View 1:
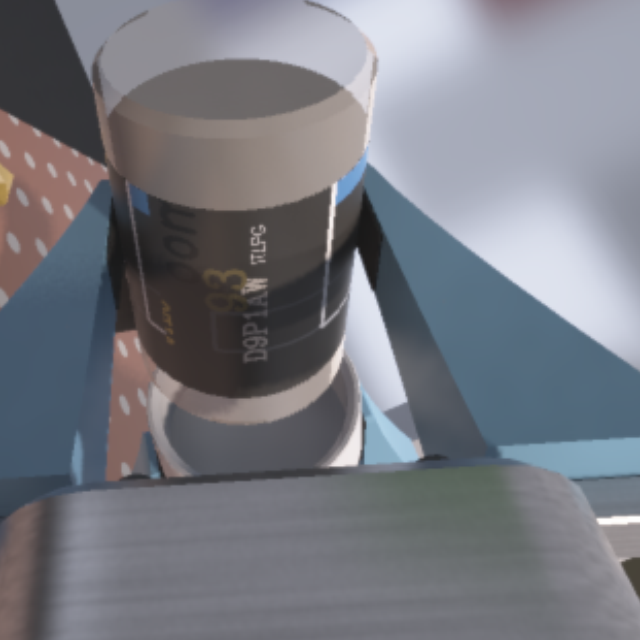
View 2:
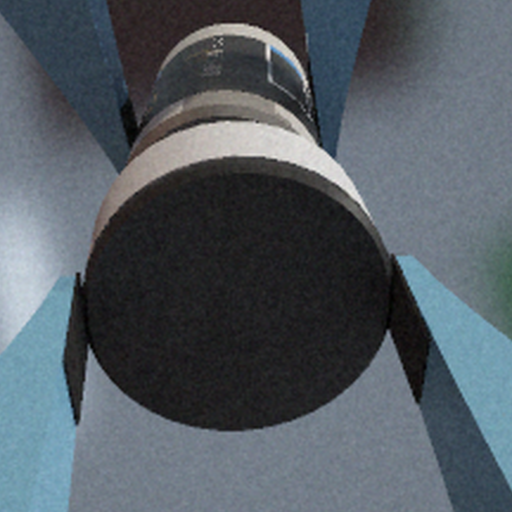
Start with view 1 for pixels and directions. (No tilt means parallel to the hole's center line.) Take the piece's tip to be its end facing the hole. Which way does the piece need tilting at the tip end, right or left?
Right

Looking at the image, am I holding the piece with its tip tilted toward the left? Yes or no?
Yes

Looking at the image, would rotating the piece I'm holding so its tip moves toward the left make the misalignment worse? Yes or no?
Yes
